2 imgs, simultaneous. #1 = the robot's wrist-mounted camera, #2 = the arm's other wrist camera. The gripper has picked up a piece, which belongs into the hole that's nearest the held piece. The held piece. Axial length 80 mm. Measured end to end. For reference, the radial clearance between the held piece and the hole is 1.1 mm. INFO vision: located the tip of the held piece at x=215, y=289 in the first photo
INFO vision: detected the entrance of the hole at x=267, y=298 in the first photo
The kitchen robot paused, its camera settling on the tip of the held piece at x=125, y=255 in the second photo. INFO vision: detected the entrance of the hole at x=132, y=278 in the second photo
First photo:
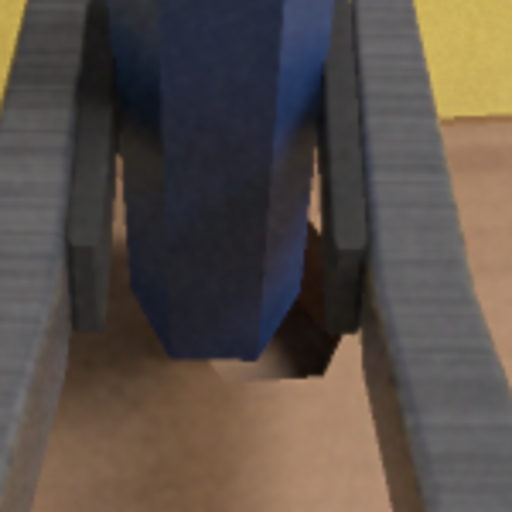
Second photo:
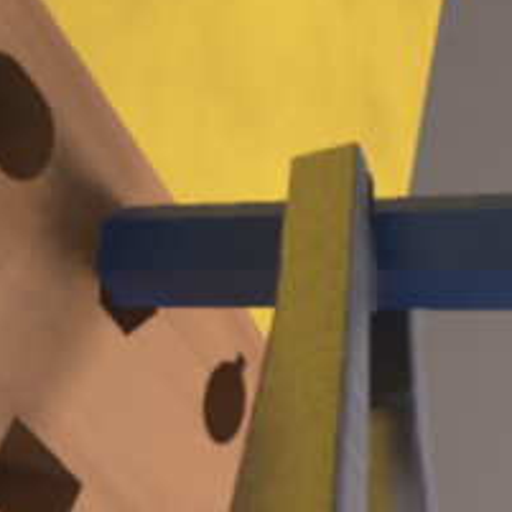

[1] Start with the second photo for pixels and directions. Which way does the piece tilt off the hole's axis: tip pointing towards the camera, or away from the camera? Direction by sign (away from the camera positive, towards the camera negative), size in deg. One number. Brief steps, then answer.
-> If it were straight, the piece would be seen about 54° from end-on
It's seen about 55° from end-on
Its rear end leans 55 - 54 = 1° away from the camera, so its tip points towards the camera
=> -1
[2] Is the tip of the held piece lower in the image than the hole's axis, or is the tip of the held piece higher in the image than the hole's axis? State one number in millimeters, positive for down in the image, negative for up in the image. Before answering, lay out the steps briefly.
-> Tip at x=125, y=255, hole at x=132, y=278
Gap along the axis ≈ 1.3 mm
Pushed straight in, it lands at x=119, y=255
Its miss has a component of 22.7 px up in the image
Scale that way ≈ 6.4 px/mm
Offset = 22.7 / 6.4 = 3.5 mm
=> -3.5
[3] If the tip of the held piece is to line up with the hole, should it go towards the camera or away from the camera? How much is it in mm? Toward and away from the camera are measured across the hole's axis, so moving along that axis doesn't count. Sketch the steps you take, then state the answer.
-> The second photo: tip at x=125, y=255, hole at x=132, y=278
The first photo: tip at x=215, y=289, hole at x=267, y=298
Let g be the gap along the axis, d the offset away from the second photo's camera, and s the offset downward in the second photo
s ≈ -3.5 mm
In the second photo it looks -1.1 mm out along the axis: 0.81 g + 0.58 d + 0.01 s = -1.1
In the first photo it looks -5.1 mm across the axis (right is positive): 0.69 d + 0.72 s = -5.1
Solving: g = 1.4 mm, d = -3.7 mm
=> away, 3.7 mm
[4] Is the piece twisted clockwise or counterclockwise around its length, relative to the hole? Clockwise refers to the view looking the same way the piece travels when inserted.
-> clockwise
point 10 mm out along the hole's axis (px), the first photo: x=271, y=257
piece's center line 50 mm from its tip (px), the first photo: x=220, y=15
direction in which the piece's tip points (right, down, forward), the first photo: [-0.03, 0.57, 0.82]
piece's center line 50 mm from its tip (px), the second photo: x=427, y=252
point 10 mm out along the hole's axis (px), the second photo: x=185, y=279
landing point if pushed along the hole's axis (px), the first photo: x=215, y=294
